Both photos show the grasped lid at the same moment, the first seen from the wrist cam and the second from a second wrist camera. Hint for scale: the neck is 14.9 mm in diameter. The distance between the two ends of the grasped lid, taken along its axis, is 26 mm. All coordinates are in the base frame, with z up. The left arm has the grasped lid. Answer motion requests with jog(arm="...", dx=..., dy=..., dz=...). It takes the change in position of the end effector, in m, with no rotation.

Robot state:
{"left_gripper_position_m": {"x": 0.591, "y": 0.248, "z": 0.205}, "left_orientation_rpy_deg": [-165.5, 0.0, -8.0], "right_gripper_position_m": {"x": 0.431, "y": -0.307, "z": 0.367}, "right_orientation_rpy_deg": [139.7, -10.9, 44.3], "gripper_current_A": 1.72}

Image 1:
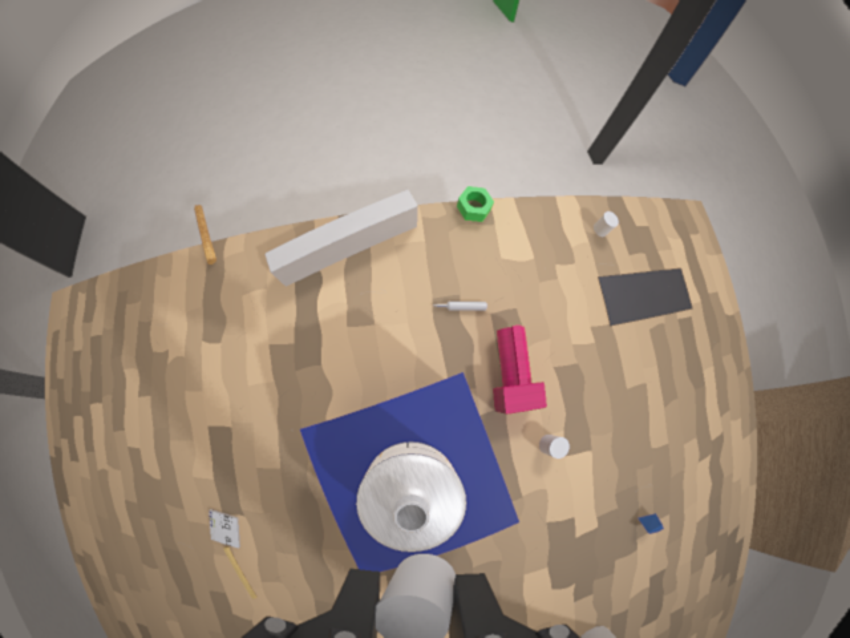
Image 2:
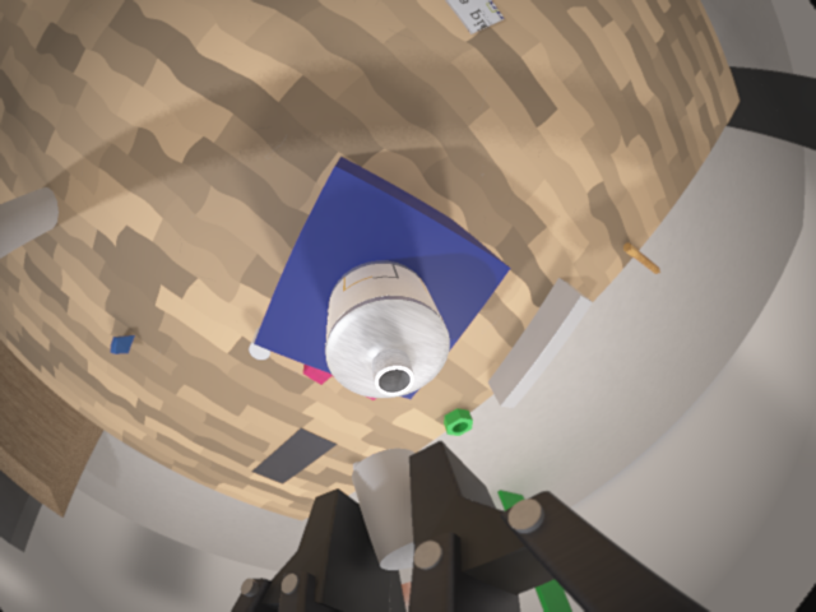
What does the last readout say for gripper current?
1.72 A
